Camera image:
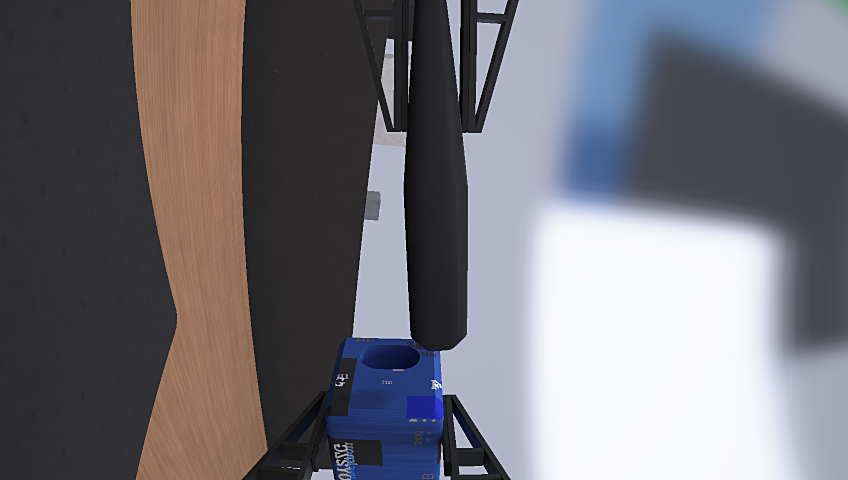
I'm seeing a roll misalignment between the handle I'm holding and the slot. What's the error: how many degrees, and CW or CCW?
3.9° CCW
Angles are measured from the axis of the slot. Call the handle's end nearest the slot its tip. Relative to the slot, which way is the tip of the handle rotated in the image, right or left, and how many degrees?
Right, 2.8 degrees
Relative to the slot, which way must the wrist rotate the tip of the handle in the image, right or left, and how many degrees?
Left, 2.8 degrees
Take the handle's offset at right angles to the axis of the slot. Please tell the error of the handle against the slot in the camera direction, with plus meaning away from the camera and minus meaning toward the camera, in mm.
-6.4 mm
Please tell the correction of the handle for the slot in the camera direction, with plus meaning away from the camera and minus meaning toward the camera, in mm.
+6.4 mm
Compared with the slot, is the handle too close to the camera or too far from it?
Too close
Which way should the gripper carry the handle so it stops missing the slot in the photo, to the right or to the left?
It should carry it to the left.
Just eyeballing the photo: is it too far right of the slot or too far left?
It's too far right.
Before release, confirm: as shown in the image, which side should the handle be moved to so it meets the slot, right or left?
Left
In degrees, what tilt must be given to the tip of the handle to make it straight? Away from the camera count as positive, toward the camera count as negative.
+1.6°
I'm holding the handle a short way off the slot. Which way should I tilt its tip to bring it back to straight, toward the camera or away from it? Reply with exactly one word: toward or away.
away
